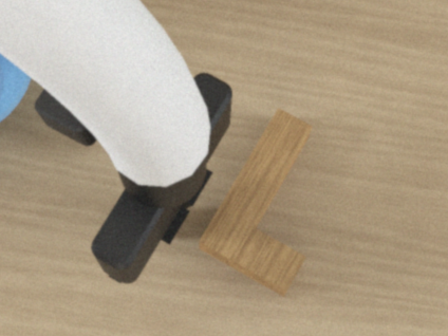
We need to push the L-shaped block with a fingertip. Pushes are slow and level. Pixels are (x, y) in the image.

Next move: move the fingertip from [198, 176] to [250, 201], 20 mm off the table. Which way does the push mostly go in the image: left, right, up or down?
right

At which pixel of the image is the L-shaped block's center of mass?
[259, 207]

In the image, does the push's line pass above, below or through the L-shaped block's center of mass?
Through it

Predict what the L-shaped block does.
It slides along with almost no turn.
